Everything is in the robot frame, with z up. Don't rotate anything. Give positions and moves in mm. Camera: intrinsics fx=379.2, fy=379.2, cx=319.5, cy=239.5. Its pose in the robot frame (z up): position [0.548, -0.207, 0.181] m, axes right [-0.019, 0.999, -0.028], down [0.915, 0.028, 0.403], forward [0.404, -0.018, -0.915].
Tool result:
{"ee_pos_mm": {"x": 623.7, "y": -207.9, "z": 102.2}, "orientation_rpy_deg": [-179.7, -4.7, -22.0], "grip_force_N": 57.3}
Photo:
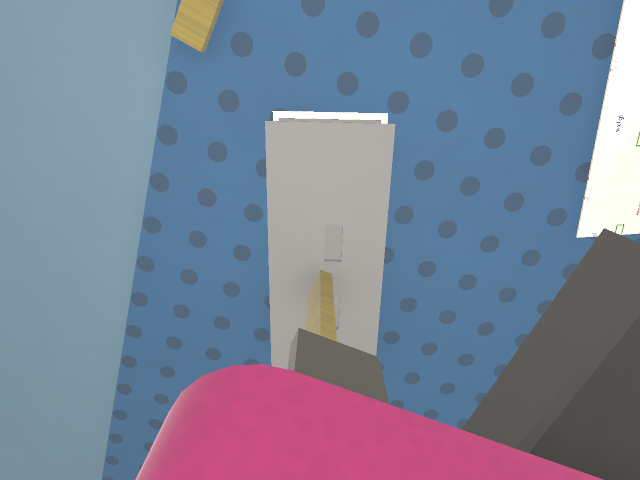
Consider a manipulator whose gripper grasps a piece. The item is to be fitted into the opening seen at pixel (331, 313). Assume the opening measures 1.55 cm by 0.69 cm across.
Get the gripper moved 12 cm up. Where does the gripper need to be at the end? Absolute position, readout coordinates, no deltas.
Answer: {"x": 623.7, "y": -207.9, "z": 222.2}
